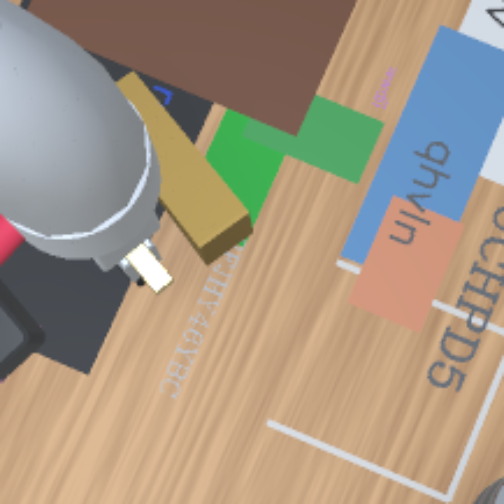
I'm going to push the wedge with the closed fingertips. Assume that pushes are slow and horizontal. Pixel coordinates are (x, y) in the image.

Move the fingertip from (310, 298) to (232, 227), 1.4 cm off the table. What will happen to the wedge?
It slides along with almost no turn.
